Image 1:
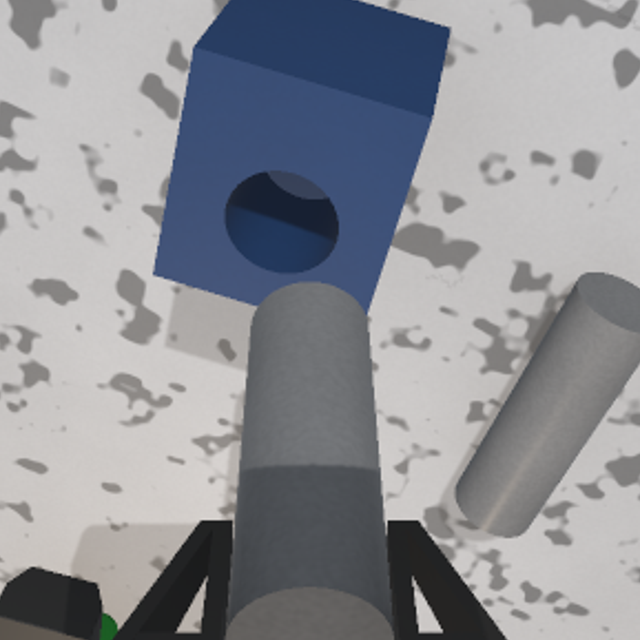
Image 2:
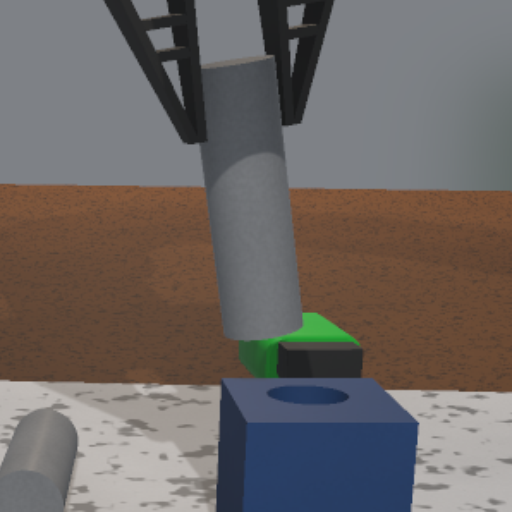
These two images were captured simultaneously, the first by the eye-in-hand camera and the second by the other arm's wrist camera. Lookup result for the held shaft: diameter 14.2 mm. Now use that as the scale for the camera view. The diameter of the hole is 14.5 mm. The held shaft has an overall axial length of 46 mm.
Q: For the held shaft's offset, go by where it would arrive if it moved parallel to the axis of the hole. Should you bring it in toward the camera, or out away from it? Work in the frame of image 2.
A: In toward the camera
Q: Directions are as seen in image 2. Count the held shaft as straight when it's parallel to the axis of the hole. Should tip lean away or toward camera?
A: toward
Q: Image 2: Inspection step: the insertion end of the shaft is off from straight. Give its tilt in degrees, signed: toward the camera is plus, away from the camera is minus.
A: -4.3°
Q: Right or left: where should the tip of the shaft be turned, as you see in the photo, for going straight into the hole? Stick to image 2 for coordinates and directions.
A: left
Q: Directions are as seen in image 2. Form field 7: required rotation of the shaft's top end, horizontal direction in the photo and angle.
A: Right, 9.2°
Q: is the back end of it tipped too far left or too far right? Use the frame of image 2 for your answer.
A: left
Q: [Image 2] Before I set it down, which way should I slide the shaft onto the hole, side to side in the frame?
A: Right
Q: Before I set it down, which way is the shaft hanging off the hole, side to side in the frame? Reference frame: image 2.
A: Left
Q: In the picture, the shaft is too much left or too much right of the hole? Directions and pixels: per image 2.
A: Too much left
